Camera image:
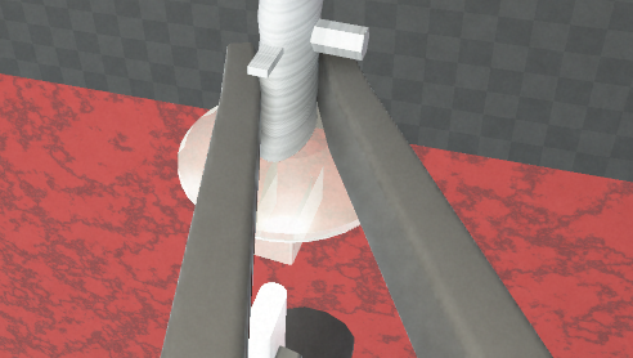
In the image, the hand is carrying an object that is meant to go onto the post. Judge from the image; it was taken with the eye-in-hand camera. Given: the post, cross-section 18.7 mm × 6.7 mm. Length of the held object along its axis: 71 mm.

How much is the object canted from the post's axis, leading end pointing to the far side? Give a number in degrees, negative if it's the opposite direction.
0

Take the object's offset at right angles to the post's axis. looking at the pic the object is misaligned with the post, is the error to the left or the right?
to the right

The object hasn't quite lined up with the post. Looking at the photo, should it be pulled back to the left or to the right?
It should be pulled back to the left.

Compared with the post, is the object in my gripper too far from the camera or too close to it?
It's too far from the camera.

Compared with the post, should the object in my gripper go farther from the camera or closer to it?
It should go closer to the camera.

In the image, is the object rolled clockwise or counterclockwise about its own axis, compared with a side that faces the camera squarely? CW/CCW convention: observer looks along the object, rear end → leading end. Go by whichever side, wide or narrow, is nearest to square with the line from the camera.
Clockwise

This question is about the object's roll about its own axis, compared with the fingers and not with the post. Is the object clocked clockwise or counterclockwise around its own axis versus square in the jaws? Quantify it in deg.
Clockwise, 25 degrees

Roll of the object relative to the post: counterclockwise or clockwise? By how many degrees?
Clockwise, 2 degrees
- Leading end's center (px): (284, 224)
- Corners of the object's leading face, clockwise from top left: (277, 187), (322, 198), (291, 266), (243, 252)
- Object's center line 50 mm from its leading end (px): (290, 30)
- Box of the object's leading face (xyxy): [243, 187, 322, 266]
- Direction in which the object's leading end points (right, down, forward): [0.03, 0.86, 0.52]
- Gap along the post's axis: 2.50 cm
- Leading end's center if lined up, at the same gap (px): (266, 232)
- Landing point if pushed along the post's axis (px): (281, 303)
